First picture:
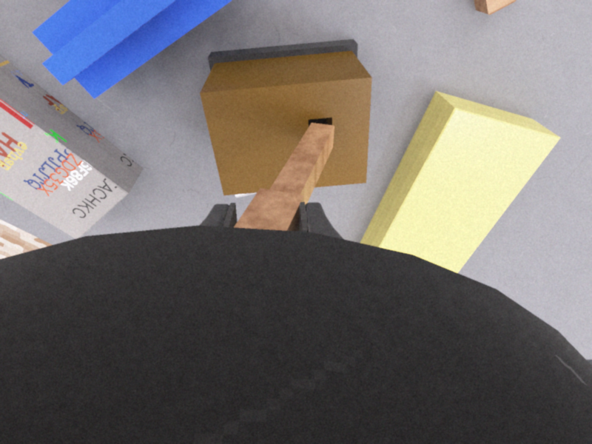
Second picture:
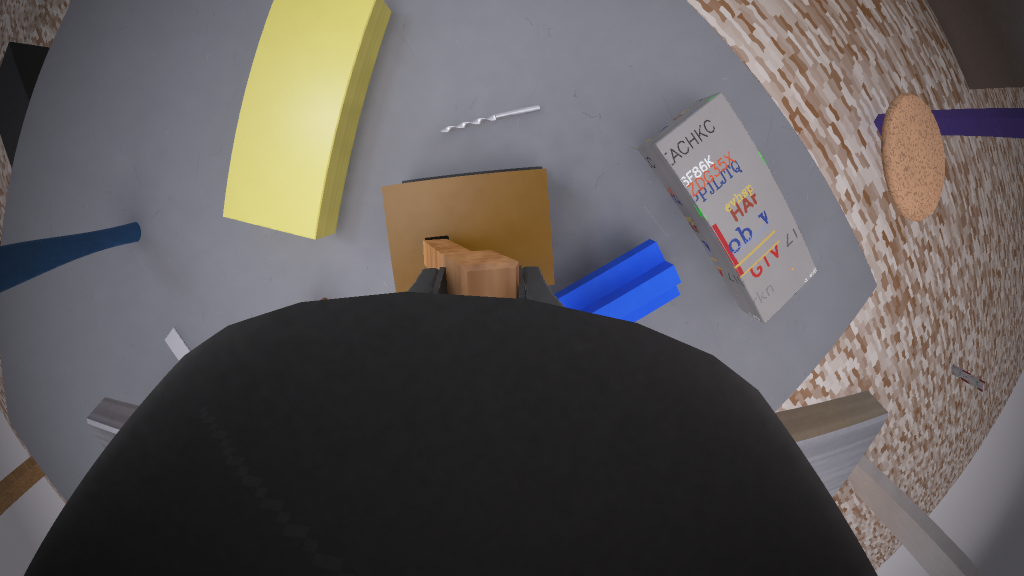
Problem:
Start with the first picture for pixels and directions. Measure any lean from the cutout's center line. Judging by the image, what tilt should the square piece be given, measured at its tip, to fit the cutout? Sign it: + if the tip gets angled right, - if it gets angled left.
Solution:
-19°
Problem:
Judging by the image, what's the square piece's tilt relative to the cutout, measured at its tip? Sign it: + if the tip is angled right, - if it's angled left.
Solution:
19°
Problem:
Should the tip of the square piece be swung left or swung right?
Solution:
It should be swung left.
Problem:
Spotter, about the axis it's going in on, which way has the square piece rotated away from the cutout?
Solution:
Clockwise
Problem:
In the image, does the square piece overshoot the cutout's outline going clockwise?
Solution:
Yes.
